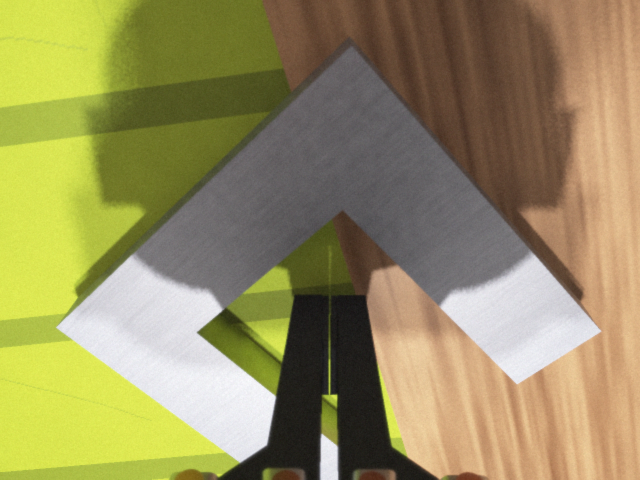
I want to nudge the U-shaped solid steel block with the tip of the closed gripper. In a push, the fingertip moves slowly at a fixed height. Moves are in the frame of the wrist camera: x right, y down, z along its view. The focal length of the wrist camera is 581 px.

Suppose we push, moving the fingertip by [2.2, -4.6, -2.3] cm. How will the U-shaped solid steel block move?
It slides, and turns counterclockwise by about 15° (seen from above).
